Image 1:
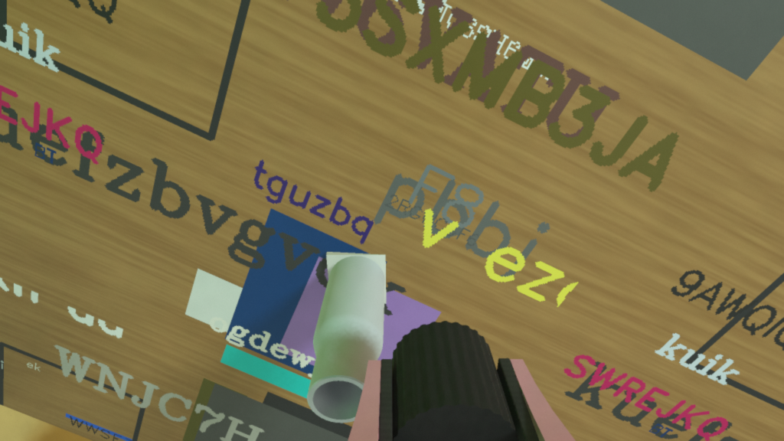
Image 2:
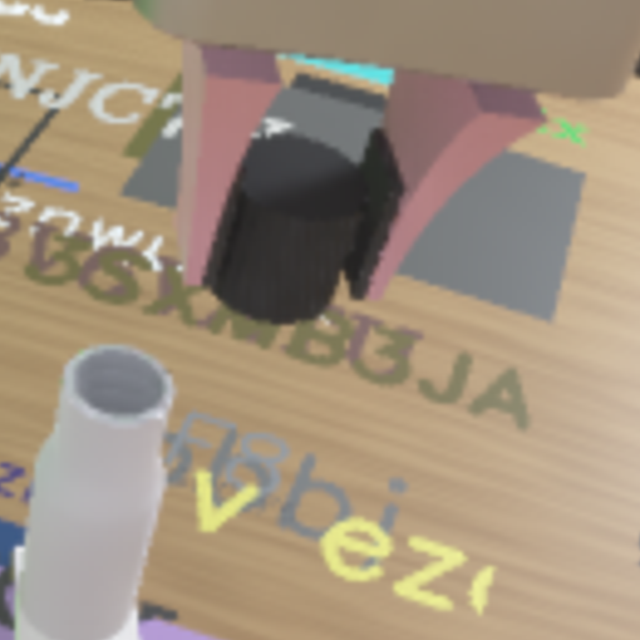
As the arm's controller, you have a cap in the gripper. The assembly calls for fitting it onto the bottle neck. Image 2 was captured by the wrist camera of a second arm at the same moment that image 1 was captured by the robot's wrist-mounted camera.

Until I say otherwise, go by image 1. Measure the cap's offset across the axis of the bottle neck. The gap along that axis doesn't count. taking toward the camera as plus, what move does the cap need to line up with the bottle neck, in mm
-20.9 mm
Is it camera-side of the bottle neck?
Yes.
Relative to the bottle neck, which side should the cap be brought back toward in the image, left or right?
Left
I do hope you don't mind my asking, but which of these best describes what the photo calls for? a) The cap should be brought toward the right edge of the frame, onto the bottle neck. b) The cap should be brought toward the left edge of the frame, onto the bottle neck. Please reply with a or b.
b
